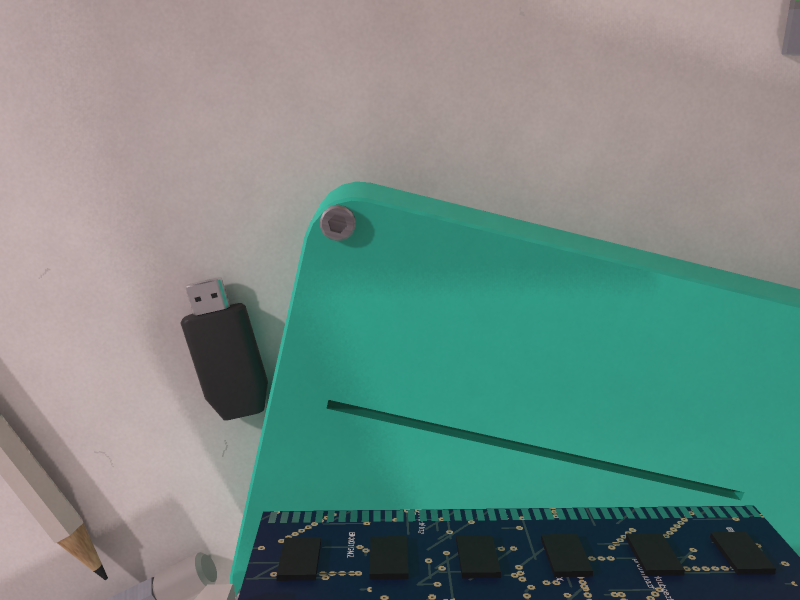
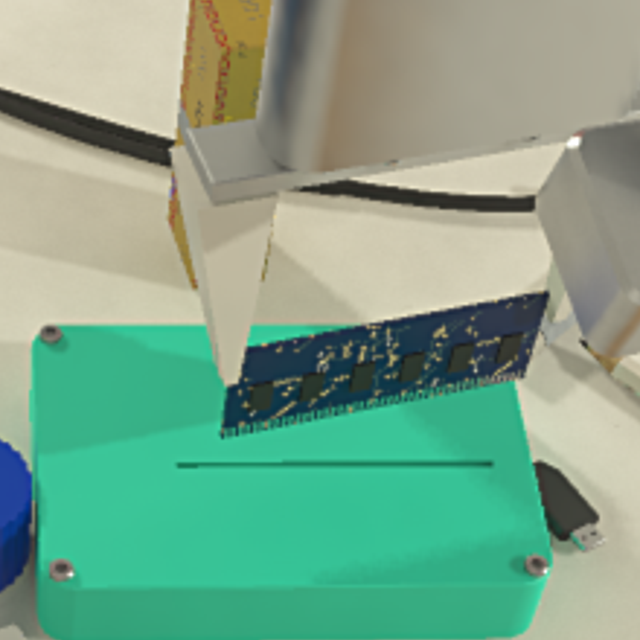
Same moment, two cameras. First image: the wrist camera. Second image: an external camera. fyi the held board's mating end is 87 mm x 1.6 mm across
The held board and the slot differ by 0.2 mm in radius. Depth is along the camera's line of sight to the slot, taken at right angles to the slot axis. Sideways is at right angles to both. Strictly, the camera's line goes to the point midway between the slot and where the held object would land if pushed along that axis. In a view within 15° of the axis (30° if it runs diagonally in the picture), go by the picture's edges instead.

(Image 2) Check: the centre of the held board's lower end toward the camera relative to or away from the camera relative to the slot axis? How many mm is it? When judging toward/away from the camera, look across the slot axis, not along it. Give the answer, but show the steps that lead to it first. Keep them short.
Image 2: leading end at [374, 406], slot at [336, 464]
Image 1: leading end at [509, 511], slot at [540, 451]
Let g be the gap along the axis, d the offset away from image 2's camera, and s the offset to the right in image 2
s ≈ 6.7 mm
In image 2 it looks 17.2 mm out along the axis: 0.65 g + 0.76 d - 0.01 s = 17.2
In image 1 it looks -9.1 mm across the axis (right is positive): -0.81 d - 0.59 s = -9.1
Solving: g = 19.1 mm, d = 6.4 mm
Answer: Away, 6.4 mm
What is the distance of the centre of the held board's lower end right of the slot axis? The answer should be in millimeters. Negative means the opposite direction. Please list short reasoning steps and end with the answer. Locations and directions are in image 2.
Leading end at [374, 406], slot at [336, 464]
Gap along the axis ≈ 19.0 mm
Pushed straight in, it lands at [364, 452]
Its miss has a component of 24.6 px right
Scale that way ≈ 3.67 px/mm
Offset = 24.6 / 3.67 = 6.7 mm
Answer: 6.7
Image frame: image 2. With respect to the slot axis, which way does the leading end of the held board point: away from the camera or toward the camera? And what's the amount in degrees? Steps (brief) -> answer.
If it were straight, the held board would be seen about 42° from end-on
It's seen about 42° from end-on
Its rear end leans 42 - 42 = 0°
Answer: 0°
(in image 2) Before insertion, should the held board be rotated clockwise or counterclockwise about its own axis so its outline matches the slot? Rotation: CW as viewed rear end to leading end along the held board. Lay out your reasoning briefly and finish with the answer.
Across its leading end, its midline runs from [228, 435] to [515, 378]
Matched to the slot, that would run from [220, 406] to [526, 406]
So it's rolled about 14° counterclockwise
Answer: Clockwise
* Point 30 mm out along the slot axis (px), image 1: [576, 535]
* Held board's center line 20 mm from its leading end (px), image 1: [530, 582]
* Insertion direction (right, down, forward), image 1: [-0.02, -0.27, 0.96]
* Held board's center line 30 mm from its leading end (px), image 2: [392, 329]
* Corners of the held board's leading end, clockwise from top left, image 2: [227, 433], [514, 376], [516, 380], [229, 437]
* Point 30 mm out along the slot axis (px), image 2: [351, 391]
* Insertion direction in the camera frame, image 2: [-0.08, 0.58, 0.81]
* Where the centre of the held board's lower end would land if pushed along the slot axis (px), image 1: [494, 461]
